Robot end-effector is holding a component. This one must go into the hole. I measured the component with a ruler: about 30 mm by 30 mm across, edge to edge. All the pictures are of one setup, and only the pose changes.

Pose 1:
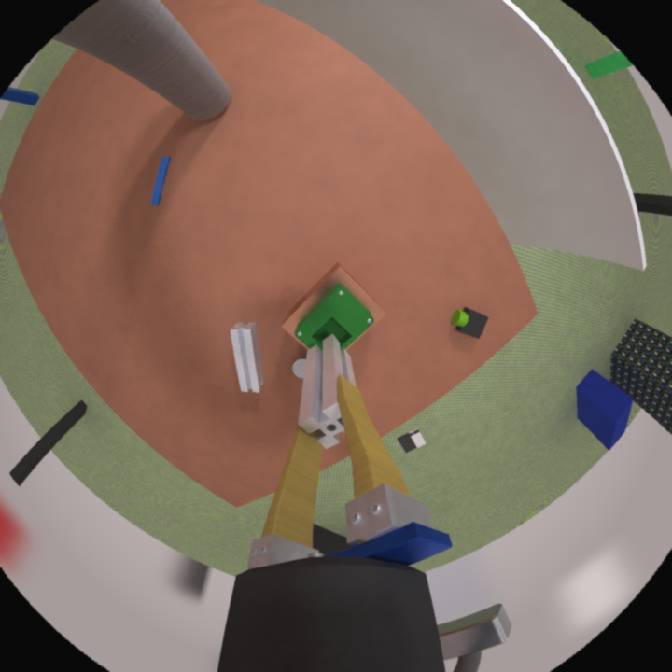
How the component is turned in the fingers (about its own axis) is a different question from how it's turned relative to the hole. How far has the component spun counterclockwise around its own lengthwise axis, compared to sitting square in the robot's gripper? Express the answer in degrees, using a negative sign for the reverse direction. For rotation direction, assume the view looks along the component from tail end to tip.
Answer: -10
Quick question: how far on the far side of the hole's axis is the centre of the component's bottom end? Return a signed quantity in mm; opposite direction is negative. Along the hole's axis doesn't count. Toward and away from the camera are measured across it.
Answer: 6.0
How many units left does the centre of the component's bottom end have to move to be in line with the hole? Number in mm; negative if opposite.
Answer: -3.1
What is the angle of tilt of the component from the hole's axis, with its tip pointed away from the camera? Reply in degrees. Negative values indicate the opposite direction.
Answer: -2
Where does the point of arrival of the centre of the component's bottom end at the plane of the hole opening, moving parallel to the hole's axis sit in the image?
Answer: (329, 341)

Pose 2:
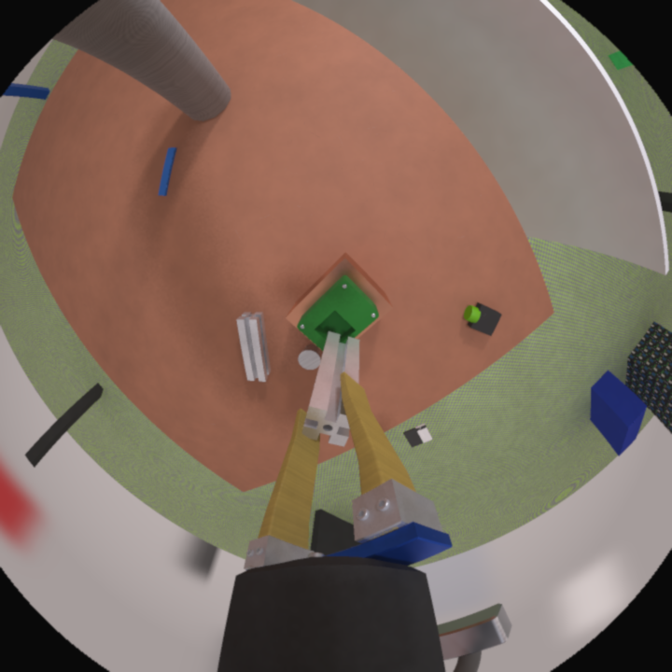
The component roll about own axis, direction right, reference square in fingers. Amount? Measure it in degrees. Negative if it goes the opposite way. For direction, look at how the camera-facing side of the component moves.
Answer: -30
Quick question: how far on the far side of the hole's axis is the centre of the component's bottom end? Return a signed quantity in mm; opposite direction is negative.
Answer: 6.9
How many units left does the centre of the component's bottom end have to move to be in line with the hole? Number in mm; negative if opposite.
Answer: 7.1
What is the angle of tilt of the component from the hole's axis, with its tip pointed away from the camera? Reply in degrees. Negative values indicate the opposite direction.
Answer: -2
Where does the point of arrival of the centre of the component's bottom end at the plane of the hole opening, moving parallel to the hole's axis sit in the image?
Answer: (341, 336)

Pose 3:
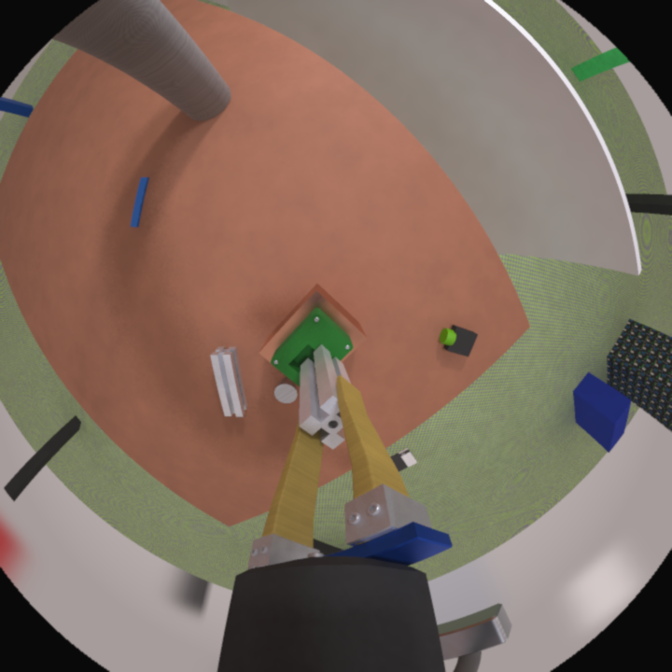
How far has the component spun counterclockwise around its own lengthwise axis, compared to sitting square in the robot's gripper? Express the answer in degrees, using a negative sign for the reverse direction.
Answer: 0
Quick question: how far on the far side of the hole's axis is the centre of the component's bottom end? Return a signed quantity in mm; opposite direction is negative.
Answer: -4.7
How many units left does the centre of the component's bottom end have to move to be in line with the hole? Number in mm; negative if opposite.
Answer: 12.8
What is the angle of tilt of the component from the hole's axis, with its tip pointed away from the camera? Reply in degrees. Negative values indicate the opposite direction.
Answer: 4
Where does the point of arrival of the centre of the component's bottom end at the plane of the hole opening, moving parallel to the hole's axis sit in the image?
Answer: (321, 360)

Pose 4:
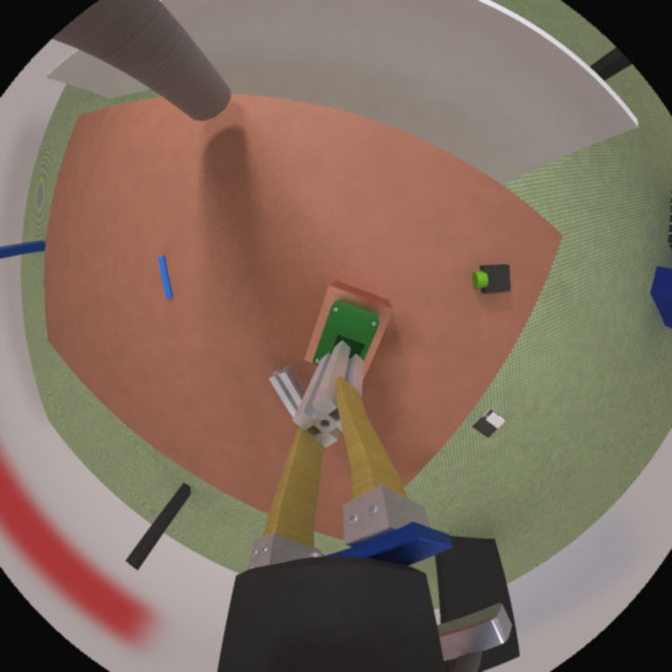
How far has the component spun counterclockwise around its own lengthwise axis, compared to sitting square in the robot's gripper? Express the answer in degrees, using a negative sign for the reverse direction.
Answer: 0
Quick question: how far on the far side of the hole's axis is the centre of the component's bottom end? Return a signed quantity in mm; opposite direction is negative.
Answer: -1.3
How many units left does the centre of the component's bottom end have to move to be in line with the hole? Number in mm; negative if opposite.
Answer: -2.2
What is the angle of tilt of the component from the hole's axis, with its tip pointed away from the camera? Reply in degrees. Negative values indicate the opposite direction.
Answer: 0
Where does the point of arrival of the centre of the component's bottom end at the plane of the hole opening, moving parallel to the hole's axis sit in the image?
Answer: (344, 350)

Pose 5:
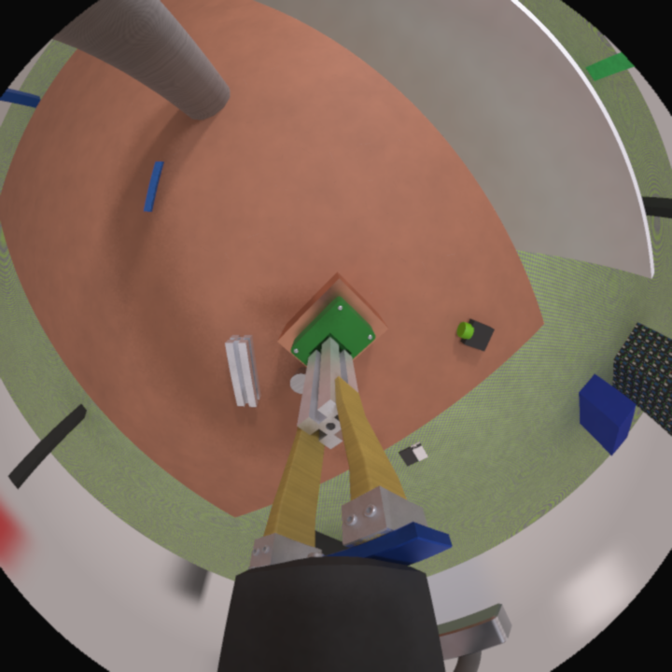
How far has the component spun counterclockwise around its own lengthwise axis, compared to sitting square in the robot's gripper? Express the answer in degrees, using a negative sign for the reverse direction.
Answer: 0
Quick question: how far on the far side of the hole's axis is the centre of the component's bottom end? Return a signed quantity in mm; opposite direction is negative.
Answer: 0.0
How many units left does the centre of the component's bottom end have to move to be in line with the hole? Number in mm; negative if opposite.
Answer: 0.0
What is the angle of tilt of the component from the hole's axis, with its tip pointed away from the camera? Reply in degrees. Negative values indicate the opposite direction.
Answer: 0
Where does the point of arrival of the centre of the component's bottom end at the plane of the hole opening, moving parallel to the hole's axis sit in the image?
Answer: (330, 353)
